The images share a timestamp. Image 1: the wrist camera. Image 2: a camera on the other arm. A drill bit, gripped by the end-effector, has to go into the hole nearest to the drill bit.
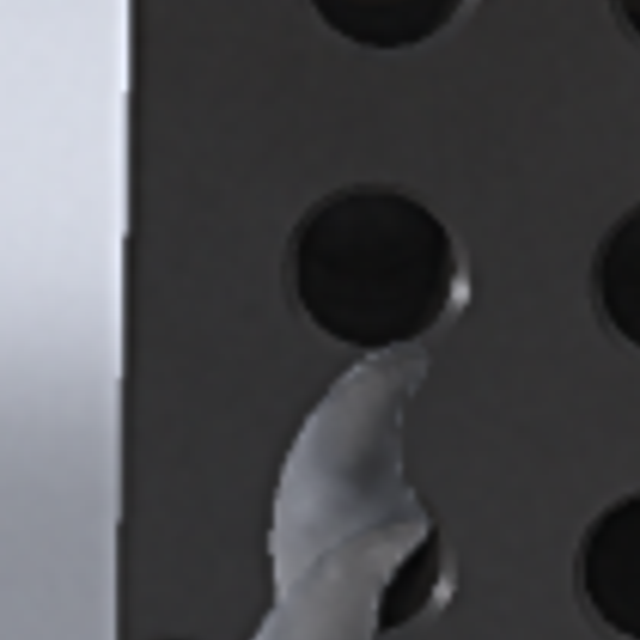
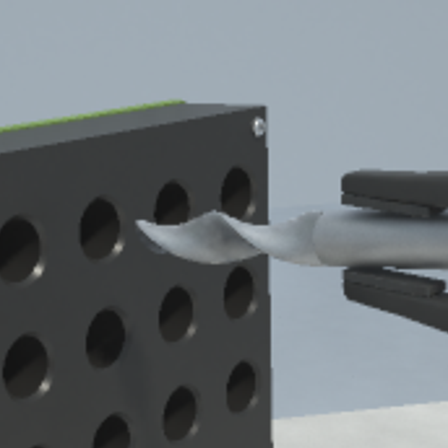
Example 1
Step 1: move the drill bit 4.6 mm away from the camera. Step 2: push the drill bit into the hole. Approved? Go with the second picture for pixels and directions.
Not yet. Swing the drill bit's rear end 4° down in the image and 8° away from the camera, pivoting on its leading end. Then make that move, and guide it straight in.
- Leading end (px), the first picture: (373, 389)
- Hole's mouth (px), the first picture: (375, 273)
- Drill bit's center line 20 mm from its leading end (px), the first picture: (354, 503)
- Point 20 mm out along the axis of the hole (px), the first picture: (385, 341)
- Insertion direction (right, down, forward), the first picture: [0.00, -0.16, 0.99]
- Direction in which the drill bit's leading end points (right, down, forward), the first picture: [0.11, -0.26, 0.96]
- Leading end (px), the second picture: (150, 237)
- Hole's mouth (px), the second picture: (103, 230)
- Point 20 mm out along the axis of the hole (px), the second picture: (165, 237)
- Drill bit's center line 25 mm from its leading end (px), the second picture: (227, 237)
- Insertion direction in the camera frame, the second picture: [-0.76, -0.14, 0.64]
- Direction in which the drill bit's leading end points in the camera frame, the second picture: [-0.67, -0.06, 0.74]
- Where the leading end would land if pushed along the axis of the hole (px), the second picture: (90, 229)
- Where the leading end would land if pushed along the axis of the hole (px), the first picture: (364, 320)
